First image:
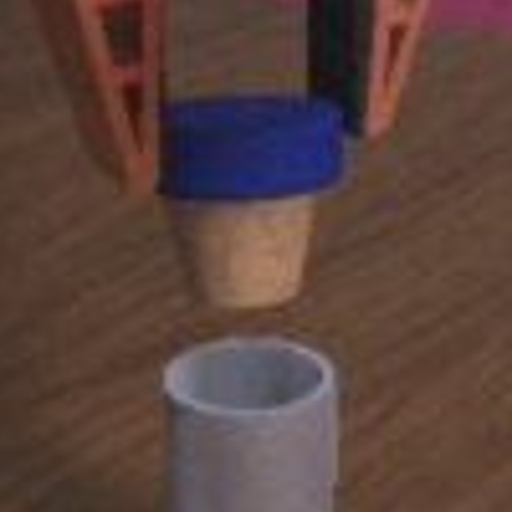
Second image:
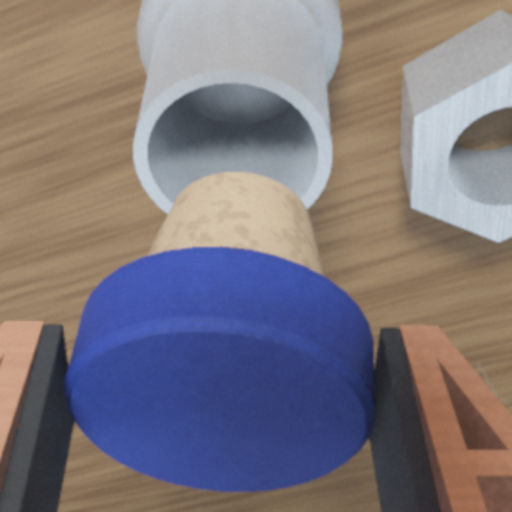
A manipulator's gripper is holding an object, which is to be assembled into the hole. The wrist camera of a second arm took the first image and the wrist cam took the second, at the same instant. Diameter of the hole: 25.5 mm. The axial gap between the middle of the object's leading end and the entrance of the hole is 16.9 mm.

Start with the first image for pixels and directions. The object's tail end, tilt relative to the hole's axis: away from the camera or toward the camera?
Away

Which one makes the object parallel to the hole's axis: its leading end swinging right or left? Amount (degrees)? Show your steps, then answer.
Leading end at x=242, y=290
30 mm back along its center line: x=236, y=115
If it were straight, that would be at x=239, y=121
The difference has a component of 2.2 px left
At about 6.14 px/mm, that's 2.2 / 6.14 = 0.4 mm
Its tail end leans asin(0.4 / 30) = 1° that way, so its leading end points right
=> Left, 1 degree

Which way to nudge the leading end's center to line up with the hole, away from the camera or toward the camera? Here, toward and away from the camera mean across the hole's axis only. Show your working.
The first image: leading end at x=242, y=290, hole at x=249, y=376
The second image: leading end at x=240, y=224, hole at x=232, y=158
Let g be the gap along the axis, d the offset away from the first image's camera, and s the offset to the right in the first image
s ≈ -0.9 mm
In the first image it looks 14.3 mm out along the axis: 0.89 g + 0.45 d = 14.3
In the second image it looks 1.6 mm across the axis (right is positive): -0.46 d - 0.89 s = 1.6
Solving: g = 16.9 mm, d = -1.7 mm
=> Away
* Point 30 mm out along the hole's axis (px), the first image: x=246, y=214
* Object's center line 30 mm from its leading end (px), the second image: x=218, y=416
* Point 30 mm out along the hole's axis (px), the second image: x=224, y=297
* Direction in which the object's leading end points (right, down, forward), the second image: [0.08, -0.74, 0.66]
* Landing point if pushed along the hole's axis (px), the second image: x=243, y=152
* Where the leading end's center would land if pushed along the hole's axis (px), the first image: x=244, y=380
